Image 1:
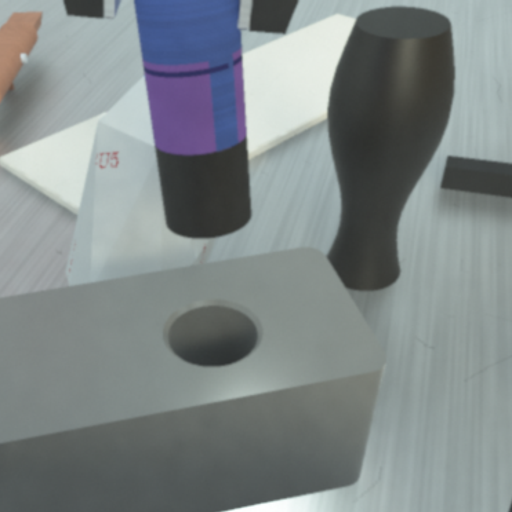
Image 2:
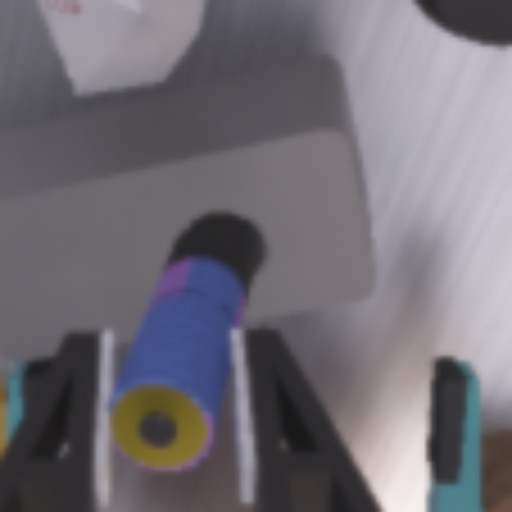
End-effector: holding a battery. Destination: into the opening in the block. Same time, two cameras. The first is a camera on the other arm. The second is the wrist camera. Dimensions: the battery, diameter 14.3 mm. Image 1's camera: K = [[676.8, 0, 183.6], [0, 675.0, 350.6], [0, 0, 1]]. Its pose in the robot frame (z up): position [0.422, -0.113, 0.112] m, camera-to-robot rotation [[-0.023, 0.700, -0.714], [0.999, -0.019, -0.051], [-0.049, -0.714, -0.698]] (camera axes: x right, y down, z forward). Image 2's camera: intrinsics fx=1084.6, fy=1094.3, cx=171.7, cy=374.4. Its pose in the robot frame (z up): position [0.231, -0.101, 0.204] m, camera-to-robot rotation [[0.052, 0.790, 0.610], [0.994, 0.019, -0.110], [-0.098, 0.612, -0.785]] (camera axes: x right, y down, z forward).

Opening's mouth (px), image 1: [212, 331]
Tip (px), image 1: [208, 219]
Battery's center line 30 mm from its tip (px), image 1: [188, 24]
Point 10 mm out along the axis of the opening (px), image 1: [211, 286]
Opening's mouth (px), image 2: [221, 252]
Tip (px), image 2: [212, 261]
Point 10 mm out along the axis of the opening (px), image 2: [218, 282]
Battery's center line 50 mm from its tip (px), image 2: [158, 427]
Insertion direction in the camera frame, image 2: [0.10, -0.61, 0.78]
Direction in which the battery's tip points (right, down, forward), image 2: [0.17, -0.51, 0.84]
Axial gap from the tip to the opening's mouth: 17 mm
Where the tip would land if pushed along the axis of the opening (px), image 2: [219, 210]
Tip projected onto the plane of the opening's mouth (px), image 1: [210, 299]
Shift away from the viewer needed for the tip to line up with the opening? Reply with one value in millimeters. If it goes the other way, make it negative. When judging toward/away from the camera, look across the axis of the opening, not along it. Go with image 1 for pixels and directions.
-9
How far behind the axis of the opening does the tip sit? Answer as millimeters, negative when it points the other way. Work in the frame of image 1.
9
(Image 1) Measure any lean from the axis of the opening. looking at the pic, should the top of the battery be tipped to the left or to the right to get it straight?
right
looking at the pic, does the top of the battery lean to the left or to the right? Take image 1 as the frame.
left
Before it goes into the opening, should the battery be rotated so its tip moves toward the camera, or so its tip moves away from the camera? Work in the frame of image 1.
It should be rotated so its tip moves away from the camera.
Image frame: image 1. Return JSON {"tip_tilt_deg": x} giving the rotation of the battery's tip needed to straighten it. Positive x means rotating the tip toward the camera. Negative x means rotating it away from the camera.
{"tip_tilt_deg": -7.0}
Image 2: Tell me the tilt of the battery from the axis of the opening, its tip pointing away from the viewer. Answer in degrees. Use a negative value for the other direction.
6.4
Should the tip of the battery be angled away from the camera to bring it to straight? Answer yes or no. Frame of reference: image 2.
no
